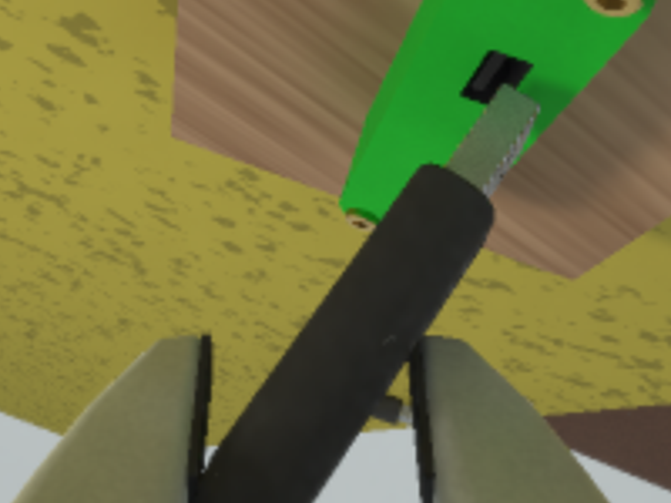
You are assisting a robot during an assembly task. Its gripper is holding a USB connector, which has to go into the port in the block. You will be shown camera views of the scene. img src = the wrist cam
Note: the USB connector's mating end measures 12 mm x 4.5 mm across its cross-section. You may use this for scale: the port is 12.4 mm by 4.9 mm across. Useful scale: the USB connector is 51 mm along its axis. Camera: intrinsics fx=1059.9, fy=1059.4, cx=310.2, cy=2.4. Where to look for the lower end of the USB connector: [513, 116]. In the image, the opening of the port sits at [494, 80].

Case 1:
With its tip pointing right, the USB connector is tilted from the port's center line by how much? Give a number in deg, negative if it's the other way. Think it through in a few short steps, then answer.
Tip at [513, 116]
30 mm back along its center line: [353, 350]
If it were straight, that would be at [445, 397]
The difference has a component of 101.3 px left
At about 10.77 px/mm, that's 101.3 / 10.77 = 9.4 mm
Its back end leans asin(9.4 / 30) = 18° that way, so its tip points right
Final answer: 18

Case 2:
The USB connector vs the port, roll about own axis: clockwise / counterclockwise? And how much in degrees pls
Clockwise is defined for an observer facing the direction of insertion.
counterclockwise, 8 degrees
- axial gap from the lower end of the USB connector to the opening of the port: 2.3 mm
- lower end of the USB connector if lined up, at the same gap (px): [490, 99]
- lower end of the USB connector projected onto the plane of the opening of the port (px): [518, 98]
